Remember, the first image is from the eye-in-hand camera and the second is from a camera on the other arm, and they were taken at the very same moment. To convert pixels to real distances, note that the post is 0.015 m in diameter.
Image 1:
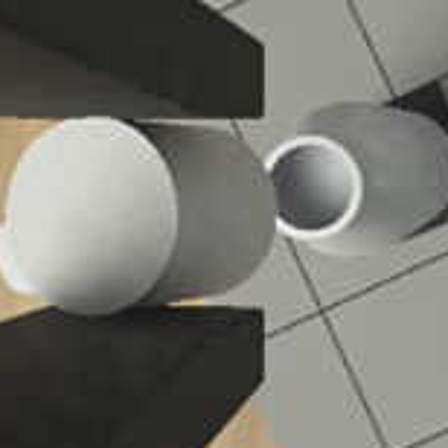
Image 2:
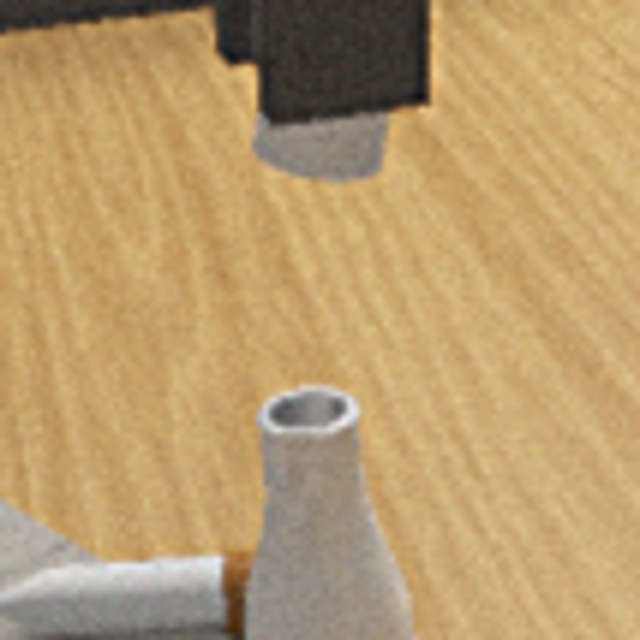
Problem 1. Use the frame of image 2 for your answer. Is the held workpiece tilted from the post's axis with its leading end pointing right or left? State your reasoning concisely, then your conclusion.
Leading end at x=317, y=158
10 mm back along its center line: x=327, y=93
If it were straight, that would be at x=311, y=93
The difference has a component of 15.7 px right
At about 7.13 px/mm, that's 15.7 / 7.13 = 2.2 mm
Its back end leans asin(2.2 / 10) = 13° that way, so its leading end points left
Answer: left
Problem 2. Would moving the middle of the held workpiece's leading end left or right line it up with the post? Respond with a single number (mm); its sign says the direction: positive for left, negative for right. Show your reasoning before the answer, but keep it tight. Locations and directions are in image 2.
Leading end at x=317, y=158, post at x=307, y=410
Gap along the axis ≈ 39.7 mm
Pushed straight on, it lands at x=338, y=400
Its miss has a component of 31.3 px right
Scale that way ≈ 6.7 px/mm
Offset = 31.3 / 6.7 = 4.7 mm
Answer: 4.7
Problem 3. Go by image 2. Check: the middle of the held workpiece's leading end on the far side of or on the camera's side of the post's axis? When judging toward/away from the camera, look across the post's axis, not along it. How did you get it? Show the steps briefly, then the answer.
Leading end at x=317, y=158, post at x=307, y=410
Gap along the axis ≈ 39.7 mm
Pushed straight on, it lands at x=338, y=400
Its miss has a component of 7.0 px away from the camera
Scale that way ≈ 3.09 px/mm
Offset = 7.0 / 3.09 = 2.3 mm
Answer: far side
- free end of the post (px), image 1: x=309, y=187
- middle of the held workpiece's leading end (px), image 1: x=200, y=211
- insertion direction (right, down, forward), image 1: [0.15, 0.00, 0.99]
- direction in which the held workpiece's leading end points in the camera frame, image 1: [0.36, 0.04, 0.93]
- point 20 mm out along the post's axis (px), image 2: x=296, y=291
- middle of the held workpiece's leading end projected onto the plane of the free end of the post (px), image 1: x=274, y=196
